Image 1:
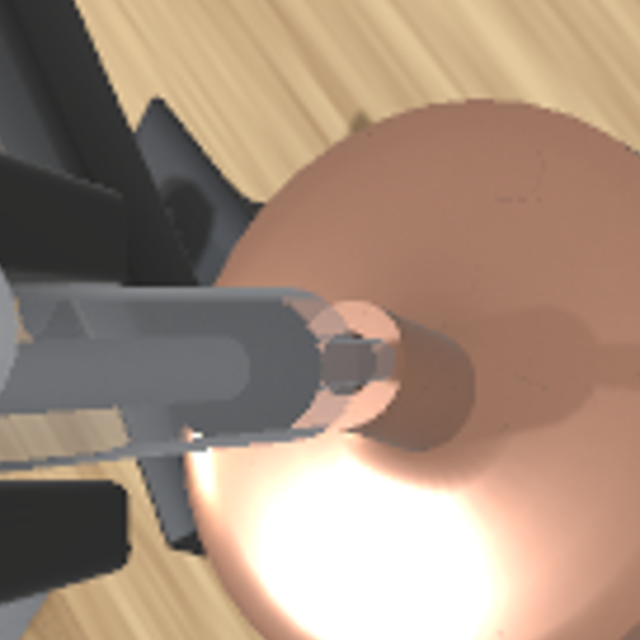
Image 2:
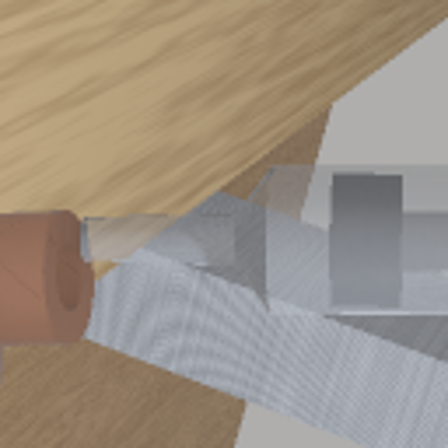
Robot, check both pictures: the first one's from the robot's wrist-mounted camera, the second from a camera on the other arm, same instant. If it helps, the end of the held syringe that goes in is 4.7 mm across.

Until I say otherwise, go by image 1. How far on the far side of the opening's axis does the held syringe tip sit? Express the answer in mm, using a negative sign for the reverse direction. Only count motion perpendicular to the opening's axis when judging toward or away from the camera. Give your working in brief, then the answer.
Image 1: tip at [377, 360], opening at [347, 364]
Image 2: tip at [84, 238], opening at [69, 277]
Let g be the gap along the axis, d the offset away from image 1's camera, and s the offset downward in image 1
s ≈ -1.3 mm
In image 1 it looks -2.4 mm out along the axis: 0.52 g + 0.85 d = -2.4
In image 2 it looks 1.4 mm out along the axis: 0.93 g - 0.26 d + 0.27 s = 1.4
Solving: g = 0.9 mm, d = -3.4 mm
=> -3.4

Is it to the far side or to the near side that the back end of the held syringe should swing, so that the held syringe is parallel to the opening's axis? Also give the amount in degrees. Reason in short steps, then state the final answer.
Tip at [377, 360]
50 mm back along its center line: [65, 375]
If it were straight, that would be at [42, 235]
The difference has a component of 60.9 px to the near side
At about 11.39 px/mm, that's 60.9 / 11.39 = 5.3 mm
Its back end leans asin(5.3 / 50) = 6° that way, so its tip points to the far side
=> Far side, 6 degrees

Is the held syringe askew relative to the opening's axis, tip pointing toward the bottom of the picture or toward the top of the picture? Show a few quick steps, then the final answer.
Tip at [377, 360]
50 mm back along its center line: [65, 375]
If it were straight, that would be at [42, 235]
The difference has a component of 123.3 px toward the bottom of the picture
At about 13.98 px/mm, that's 123.3 / 13.98 = 8.8 mm
Its back end leans asin(8.8 / 50) = 10° that way, so its tip points toward the top of the picture
=> Up

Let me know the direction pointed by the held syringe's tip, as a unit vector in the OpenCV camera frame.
[0.34, -0.06, 0.94]

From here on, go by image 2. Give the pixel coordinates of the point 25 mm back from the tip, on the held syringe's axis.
[368, 240]

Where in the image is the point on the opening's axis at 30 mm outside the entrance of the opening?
[405, 265]

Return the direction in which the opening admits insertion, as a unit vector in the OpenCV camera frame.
[-0.96, 0.02, 0.28]

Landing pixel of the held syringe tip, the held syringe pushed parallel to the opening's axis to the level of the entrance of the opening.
[73, 239]

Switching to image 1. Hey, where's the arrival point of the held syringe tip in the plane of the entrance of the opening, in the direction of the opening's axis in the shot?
[382, 362]
